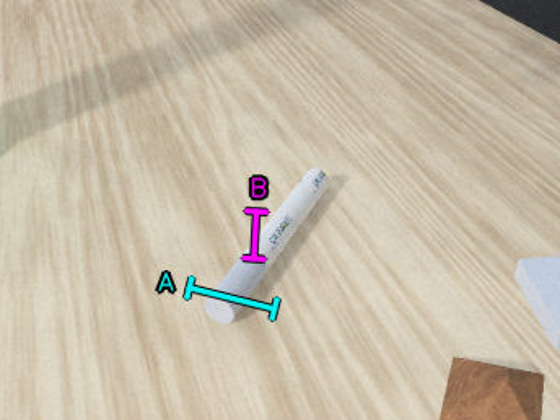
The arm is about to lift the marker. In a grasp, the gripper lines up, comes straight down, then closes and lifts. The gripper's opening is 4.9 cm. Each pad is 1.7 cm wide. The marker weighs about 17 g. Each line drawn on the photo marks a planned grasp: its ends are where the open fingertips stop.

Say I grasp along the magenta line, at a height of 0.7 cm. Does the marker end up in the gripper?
No
